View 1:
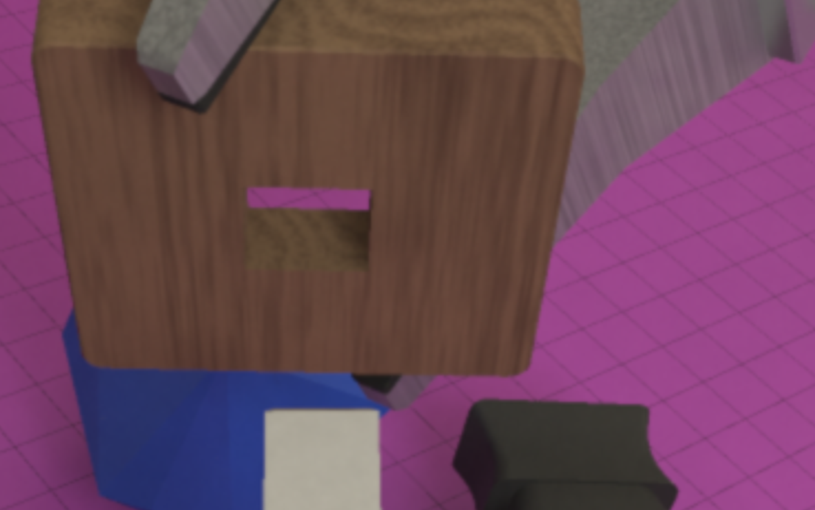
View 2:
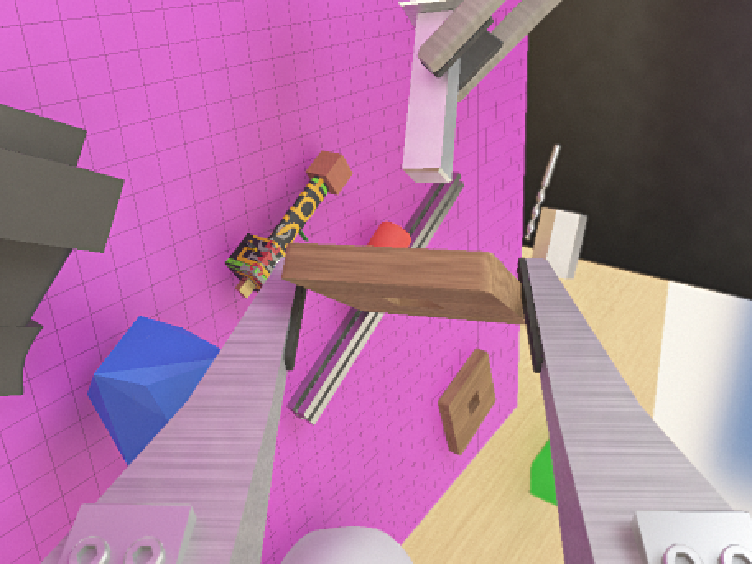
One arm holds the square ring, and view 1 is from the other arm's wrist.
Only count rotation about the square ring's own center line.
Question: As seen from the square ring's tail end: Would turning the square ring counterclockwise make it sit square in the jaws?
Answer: no
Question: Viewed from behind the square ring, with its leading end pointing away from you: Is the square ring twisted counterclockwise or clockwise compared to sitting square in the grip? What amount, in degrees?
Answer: 19 degrees counterclockwise
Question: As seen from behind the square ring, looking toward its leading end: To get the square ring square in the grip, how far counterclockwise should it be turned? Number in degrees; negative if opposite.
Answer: -19
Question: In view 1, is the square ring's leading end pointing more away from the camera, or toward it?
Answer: toward
